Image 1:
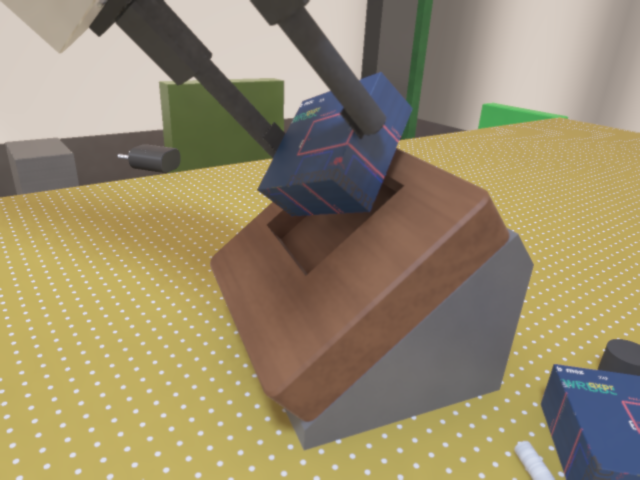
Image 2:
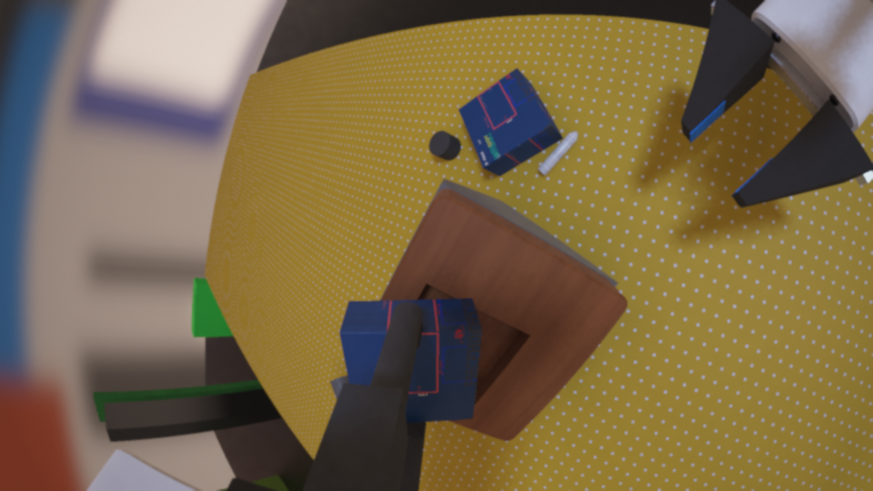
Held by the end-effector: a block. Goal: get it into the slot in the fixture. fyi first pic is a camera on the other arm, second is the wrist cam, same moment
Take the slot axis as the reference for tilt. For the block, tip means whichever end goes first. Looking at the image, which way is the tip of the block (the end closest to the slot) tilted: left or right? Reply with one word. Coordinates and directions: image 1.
right
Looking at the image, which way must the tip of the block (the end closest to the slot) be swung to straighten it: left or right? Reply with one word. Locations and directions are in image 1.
left
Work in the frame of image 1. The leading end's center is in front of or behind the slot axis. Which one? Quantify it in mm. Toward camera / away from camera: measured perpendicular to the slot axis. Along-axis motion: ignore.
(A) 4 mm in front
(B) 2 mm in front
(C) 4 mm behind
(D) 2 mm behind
C
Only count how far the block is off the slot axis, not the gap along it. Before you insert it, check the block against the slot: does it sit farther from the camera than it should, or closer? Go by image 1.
Farther
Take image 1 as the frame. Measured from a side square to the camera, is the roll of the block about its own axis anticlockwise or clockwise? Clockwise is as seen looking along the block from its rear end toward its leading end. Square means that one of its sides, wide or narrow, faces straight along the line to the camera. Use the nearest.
anticlockwise
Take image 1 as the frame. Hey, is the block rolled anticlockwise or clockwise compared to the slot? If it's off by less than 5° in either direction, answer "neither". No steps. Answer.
anticlockwise
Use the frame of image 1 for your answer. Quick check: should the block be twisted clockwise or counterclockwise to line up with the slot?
clockwise
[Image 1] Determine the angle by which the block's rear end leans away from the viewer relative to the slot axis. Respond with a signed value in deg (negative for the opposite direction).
-1
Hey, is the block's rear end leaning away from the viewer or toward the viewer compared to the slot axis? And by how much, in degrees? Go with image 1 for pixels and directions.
toward, 1°
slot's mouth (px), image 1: [328, 207]
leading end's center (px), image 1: [349, 165]
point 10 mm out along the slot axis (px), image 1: [317, 193]
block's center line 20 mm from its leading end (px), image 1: [321, 140]
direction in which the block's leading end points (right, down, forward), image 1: [0.67, 0.50, 0.56]
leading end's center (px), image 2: [412, 348]
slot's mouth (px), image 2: [451, 354]
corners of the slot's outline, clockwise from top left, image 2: [426, 283], [530, 335], [471, 409], [377, 367]
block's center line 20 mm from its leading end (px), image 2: [413, 376]
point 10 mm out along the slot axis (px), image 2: [450, 365]
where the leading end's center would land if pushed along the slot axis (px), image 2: [415, 338]
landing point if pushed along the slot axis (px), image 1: [358, 178]
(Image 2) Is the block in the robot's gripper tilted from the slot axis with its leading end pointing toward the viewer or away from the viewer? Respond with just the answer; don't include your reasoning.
toward
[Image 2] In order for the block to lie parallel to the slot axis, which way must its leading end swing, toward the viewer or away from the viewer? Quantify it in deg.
away, 3°
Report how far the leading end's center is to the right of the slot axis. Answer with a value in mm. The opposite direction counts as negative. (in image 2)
-20
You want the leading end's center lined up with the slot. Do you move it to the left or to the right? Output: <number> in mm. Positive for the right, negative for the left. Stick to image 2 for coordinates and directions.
20
